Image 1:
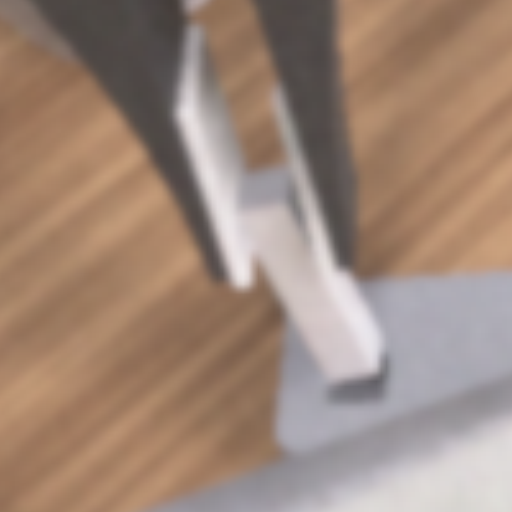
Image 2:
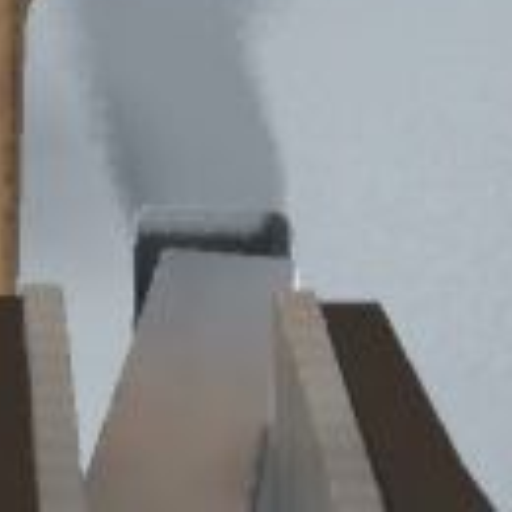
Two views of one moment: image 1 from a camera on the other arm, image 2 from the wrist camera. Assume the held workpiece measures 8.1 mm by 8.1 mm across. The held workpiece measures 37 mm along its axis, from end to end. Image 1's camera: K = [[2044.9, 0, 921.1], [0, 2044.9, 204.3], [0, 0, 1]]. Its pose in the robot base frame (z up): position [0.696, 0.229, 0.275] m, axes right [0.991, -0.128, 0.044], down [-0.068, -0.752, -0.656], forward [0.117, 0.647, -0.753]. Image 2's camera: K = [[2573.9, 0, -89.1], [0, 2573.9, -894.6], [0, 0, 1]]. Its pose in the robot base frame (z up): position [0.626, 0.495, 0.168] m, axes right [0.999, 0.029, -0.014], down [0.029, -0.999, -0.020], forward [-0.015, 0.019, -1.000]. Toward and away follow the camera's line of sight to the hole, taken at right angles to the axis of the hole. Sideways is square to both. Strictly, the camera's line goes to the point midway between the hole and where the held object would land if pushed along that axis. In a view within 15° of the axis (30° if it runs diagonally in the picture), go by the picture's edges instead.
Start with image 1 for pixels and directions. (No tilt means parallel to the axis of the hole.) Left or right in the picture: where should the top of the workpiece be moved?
Right
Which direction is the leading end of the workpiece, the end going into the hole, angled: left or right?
right
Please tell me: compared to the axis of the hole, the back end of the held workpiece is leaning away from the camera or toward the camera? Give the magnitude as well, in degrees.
Away, 8°
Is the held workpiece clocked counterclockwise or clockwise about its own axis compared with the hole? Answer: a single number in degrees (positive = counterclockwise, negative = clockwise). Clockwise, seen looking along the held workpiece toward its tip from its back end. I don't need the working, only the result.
1
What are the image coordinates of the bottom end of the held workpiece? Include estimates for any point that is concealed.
(354, 358)
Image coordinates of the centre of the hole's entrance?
(356, 378)
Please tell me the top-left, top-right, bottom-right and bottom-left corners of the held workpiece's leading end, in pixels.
(331, 345), (381, 334), (378, 372), (327, 383)
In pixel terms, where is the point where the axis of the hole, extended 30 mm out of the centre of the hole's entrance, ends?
(322, 256)
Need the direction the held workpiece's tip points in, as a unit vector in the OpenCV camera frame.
[0.16, 0.70, 0.70]
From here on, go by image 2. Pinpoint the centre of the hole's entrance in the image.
(210, 287)
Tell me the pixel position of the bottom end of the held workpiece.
(228, 326)
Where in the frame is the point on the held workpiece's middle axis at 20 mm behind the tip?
(195, 461)
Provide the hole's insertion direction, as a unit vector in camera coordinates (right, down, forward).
[0.01, 0.02, 1.00]
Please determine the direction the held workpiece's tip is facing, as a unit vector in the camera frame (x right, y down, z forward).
[0.20, 0.12, 0.97]
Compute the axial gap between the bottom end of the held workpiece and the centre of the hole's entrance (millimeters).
5.1 mm
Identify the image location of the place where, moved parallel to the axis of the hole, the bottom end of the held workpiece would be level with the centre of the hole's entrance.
(219, 287)
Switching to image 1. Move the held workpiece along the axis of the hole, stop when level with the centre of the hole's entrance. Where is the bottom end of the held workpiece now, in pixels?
(360, 378)
